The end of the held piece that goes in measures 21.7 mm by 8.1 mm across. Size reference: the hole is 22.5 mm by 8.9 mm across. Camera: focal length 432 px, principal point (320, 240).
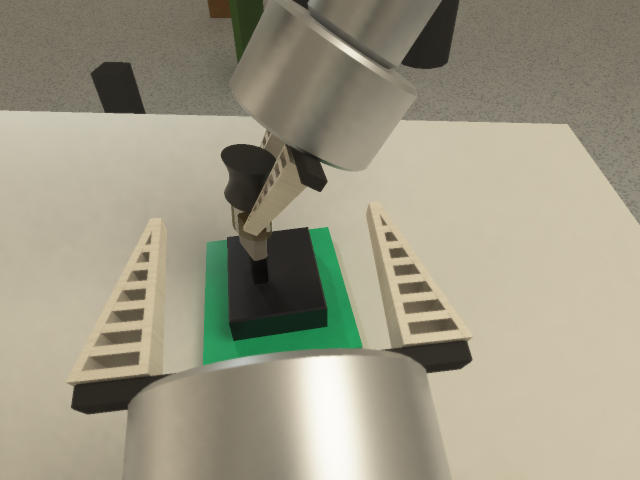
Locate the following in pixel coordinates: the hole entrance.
(259, 268)
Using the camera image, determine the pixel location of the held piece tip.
(253, 249)
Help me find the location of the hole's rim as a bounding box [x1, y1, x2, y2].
[250, 254, 268, 283]
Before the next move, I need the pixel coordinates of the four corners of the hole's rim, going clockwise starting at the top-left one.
(250, 255), (265, 254), (268, 281), (252, 283)
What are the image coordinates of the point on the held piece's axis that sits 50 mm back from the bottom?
(249, 168)
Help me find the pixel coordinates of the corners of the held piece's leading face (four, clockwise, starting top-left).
(239, 241), (251, 238), (267, 257), (254, 261)
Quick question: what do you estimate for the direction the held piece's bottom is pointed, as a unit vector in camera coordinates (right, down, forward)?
[-0.05, 0.81, 0.58]
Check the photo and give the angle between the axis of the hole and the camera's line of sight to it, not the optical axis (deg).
44.8°
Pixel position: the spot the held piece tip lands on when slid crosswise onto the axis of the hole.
(256, 252)
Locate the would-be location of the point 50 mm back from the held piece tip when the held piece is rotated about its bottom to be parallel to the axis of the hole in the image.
(240, 174)
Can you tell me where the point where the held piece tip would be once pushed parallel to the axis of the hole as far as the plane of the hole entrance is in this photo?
(255, 265)
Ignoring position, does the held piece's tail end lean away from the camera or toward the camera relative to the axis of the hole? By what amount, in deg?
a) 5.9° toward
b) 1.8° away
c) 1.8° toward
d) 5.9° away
d
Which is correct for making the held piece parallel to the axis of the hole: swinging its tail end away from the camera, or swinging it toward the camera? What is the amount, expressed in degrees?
Toward, 5.9°
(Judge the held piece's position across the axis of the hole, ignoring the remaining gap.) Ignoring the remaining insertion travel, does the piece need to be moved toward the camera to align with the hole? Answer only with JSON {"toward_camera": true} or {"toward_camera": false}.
{"toward_camera": true}
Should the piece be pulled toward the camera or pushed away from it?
pulled
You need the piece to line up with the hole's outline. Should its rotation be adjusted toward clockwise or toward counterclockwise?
It should be adjusted toward clockwise.
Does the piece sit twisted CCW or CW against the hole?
It sits twisted 21.7° CCW.
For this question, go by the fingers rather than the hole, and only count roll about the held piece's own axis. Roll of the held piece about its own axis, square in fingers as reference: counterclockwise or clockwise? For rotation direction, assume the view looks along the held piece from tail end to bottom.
Counterclockwise
